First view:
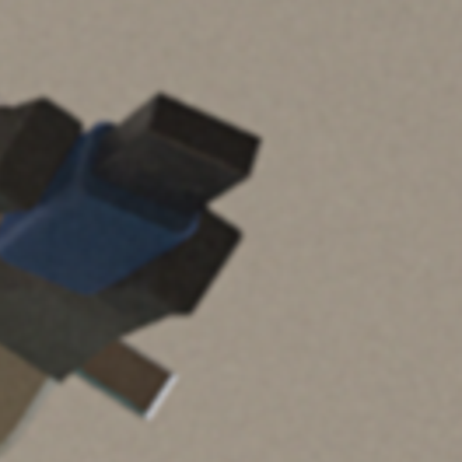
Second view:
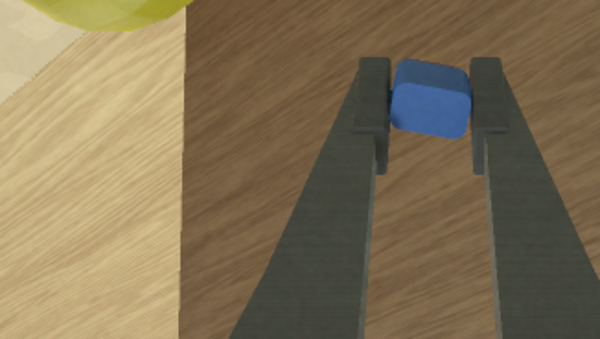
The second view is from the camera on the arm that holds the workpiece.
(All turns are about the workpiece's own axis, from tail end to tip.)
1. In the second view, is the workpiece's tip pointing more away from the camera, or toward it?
away

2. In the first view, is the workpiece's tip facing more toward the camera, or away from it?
toward

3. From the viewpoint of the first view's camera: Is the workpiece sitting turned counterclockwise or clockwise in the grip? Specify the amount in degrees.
counterclockwise, 11°
